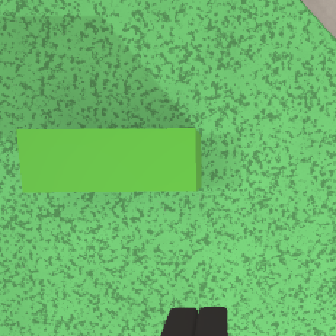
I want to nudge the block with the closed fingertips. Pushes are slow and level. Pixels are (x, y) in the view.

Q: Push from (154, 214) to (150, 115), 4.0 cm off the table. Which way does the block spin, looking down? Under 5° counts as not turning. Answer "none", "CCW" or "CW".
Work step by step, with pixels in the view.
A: In the view, it goes mostly up.
The center of mass is at (119, 161). Projected to the push's height, it's at (114, 160).
The push's line passes right of the center of mass.
Pushing up, right of the center of mass, turns it counterclockwise.
Answer: CCW
